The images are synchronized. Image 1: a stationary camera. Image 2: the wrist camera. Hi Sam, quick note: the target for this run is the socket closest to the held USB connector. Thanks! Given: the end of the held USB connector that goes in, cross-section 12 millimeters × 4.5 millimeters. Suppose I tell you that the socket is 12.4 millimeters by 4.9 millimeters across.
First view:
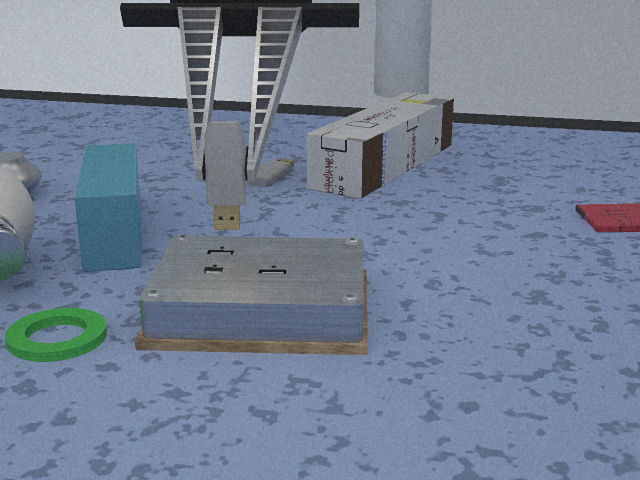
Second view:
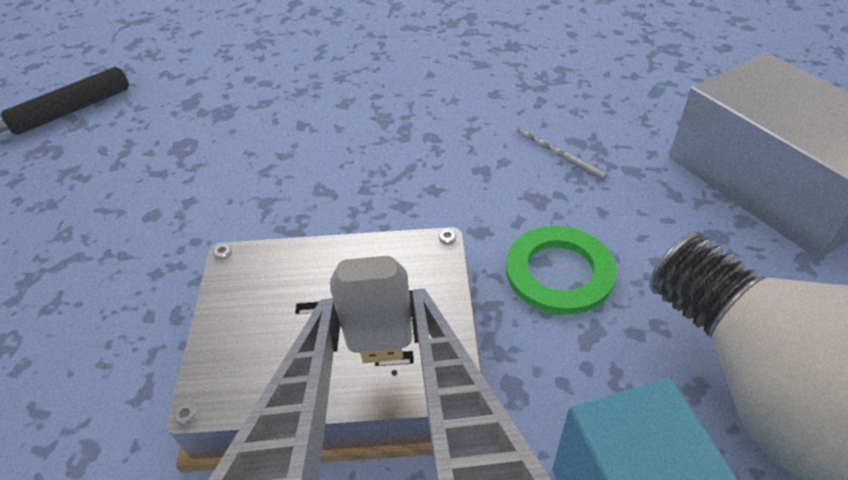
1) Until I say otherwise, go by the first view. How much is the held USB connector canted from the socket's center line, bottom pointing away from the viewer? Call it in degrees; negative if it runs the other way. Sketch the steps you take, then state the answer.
Bottom at (227, 229)
50 mm back along its center line: (224, 123)
If it were straight, that would be at (222, 126)
The difference has a component of 4.4 px away from the viewer
At about 0.52 px/mm, that's 4.4 / 0.52 = 8.5 mm
Its back end leans asin(8.5 / 50) = 10° that way, so its bottom points toward the viewer
=> -10
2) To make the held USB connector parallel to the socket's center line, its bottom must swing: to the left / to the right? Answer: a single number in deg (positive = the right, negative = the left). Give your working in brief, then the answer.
Bottom at (227, 229)
50 mm back along its center line: (224, 123)
If it were straight, that would be at (222, 126)
The difference has a component of 1.5 px to the right
At about 2.2 px/mm, that's 1.5 / 2.2 = 0.7 mm
Its back end leans asin(0.7 / 50) = 1° that way, so its bottom points to the left
=> 1
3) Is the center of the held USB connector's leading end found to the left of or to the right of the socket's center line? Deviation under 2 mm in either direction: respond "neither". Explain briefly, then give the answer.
Bottom at (227, 229), socket at (220, 252)
Gap along the axis ≈ 9.8 mm
Pushed straight in, it lands at (227, 248)
Its miss has a component of 7.6 px to the right
Scale that way ≈ 2.12 px/mm
Offset = 7.6 / 2.12 = 3.6 mm
=> Right
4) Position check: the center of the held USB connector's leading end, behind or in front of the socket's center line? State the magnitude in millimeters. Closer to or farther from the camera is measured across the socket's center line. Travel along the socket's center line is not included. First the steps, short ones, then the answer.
The first view: bottom at (227, 229), socket at (220, 252)
The second view: bottom at (382, 354), socket at (394, 358)
Let g be the gap along the axis, d the offset away from the first view's camera, and s the offset to the right in the first view
s ≈ 3.6 mm
In the first view it looks 10.7 mm out along the axis: 0.93 g + 0.37 d = 10.7
In the second view it looks 1.5 mm out along the axis: 0.54 g - 0.84 d - 0.06 s = 1.5
Solving: g = 9.8 mm, d = 4.3 mm
=> 4.3 mm behind
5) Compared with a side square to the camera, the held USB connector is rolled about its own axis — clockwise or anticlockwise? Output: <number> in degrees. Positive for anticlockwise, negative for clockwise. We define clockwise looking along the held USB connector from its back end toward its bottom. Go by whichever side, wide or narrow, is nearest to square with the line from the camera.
-6
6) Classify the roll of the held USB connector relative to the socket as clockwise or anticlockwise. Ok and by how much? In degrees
3° anticlockwise
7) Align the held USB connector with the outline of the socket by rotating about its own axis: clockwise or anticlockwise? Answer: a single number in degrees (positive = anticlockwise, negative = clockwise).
-3
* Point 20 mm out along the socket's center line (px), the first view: (218, 212)
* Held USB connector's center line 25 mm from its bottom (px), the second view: (375, 317)
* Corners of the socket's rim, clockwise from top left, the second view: (374, 353), (413, 350), (414, 363), (374, 366)
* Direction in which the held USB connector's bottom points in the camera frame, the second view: [0.02, 0.55, 0.84]
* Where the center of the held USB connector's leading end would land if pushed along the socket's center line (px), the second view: (385, 372)
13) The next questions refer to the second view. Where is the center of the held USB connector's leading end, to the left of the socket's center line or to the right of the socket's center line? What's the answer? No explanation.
Left
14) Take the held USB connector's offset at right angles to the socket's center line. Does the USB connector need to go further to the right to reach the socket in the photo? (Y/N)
Y
